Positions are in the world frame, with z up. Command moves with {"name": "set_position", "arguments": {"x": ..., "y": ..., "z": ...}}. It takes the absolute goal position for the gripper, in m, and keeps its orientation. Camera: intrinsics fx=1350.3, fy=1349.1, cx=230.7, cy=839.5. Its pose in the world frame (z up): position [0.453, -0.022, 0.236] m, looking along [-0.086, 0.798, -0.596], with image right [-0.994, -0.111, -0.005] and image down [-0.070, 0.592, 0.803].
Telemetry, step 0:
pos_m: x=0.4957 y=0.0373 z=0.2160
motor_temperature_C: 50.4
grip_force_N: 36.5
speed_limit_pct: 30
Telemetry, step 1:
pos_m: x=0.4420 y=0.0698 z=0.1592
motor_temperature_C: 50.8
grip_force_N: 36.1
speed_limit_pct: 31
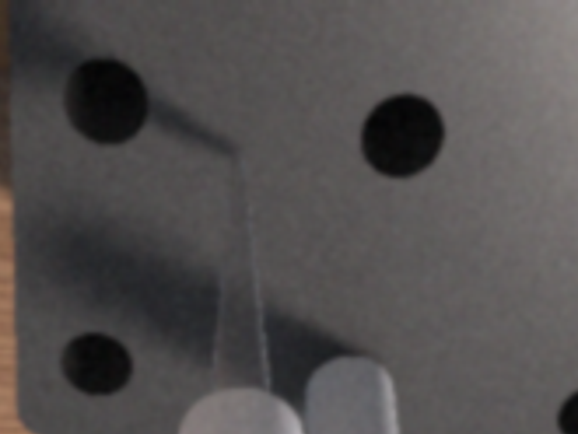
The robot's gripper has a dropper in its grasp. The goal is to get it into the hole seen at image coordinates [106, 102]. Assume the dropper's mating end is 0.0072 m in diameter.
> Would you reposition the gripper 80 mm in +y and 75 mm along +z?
{"name": "set_position", "arguments": {"x": 0.4420, "y": 0.1498, "z": 0.2342}}
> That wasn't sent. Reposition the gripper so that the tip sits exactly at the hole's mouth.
{"name": "set_position", "arguments": {"x": 0.4593, "y": 0.0651, "z": 0.1572}}
